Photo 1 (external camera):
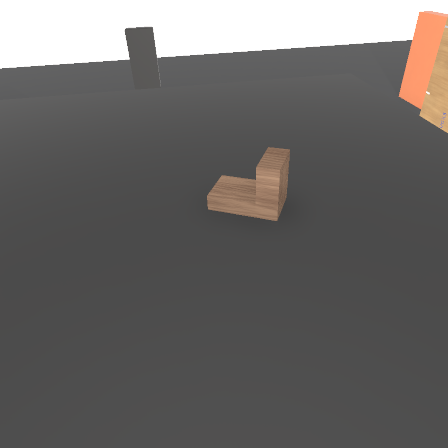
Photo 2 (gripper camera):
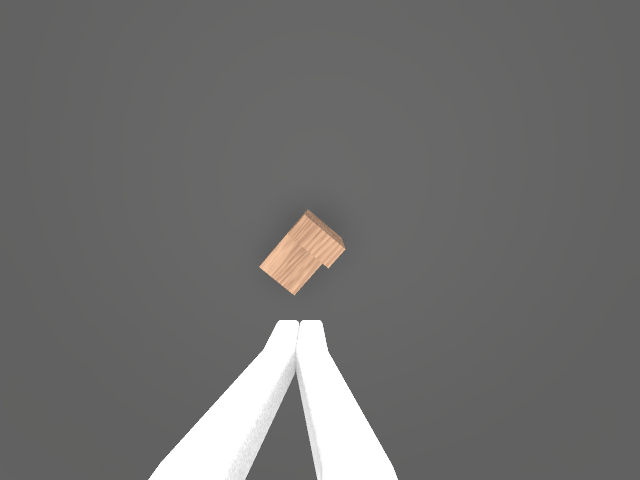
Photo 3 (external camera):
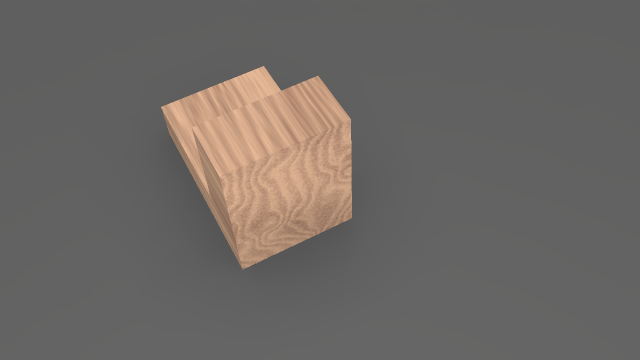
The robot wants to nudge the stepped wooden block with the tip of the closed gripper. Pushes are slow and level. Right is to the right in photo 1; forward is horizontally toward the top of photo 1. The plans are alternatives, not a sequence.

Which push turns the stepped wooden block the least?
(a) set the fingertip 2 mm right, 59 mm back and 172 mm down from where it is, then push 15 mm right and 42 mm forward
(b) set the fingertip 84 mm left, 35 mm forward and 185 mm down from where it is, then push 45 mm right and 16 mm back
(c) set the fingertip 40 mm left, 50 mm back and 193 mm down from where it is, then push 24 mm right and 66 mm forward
(b)
